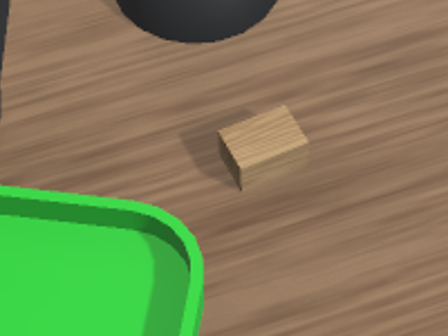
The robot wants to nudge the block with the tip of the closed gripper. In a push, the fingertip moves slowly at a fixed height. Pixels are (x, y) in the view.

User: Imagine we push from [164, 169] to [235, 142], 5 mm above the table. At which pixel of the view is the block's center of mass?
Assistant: [263, 148]

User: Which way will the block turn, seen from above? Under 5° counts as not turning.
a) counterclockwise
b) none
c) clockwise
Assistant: c
